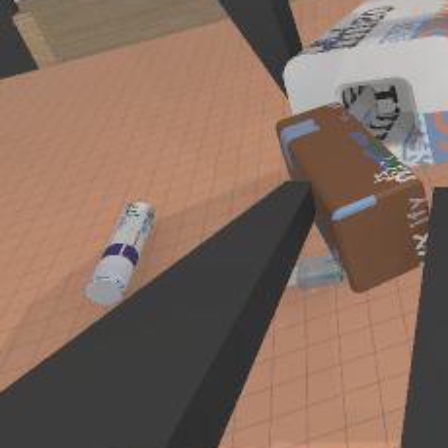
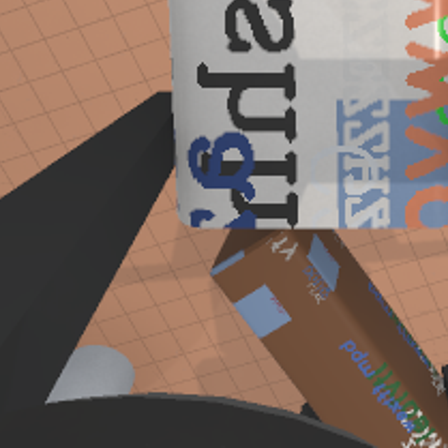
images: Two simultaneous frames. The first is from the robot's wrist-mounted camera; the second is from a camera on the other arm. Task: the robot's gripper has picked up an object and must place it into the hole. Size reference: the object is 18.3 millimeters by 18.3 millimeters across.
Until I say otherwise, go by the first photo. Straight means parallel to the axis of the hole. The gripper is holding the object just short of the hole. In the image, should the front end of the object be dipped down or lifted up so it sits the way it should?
up

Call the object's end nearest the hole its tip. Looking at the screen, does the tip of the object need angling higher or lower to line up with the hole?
Higher

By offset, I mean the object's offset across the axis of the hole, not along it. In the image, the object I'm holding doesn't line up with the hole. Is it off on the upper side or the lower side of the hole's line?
lower

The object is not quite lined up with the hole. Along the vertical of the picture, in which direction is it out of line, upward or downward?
Downward

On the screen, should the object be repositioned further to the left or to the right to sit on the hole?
It should be repositioned further to the right.

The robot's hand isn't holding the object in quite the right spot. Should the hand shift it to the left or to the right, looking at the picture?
It should shift it to the right.

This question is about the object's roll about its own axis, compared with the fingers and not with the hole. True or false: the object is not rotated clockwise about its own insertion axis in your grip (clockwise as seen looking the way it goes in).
True

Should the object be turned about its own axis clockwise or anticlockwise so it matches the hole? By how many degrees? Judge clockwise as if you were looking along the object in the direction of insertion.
clockwise, 1 degree

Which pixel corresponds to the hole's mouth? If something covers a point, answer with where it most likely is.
[378, 119]

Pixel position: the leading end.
[315, 141]

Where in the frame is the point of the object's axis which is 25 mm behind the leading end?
[341, 174]

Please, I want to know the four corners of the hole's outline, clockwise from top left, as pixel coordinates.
[337, 90], [404, 82], [418, 147], [352, 154]

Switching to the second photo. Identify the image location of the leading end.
[255, 224]

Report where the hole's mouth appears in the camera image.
[328, 172]

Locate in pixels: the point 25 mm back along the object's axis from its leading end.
[327, 320]

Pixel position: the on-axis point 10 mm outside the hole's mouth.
[329, 220]

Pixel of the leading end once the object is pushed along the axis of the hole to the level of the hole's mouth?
[254, 172]

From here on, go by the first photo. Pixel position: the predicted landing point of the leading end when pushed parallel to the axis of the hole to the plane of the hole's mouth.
[329, 125]

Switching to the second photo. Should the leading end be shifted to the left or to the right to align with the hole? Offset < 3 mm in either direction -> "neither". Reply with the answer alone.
right
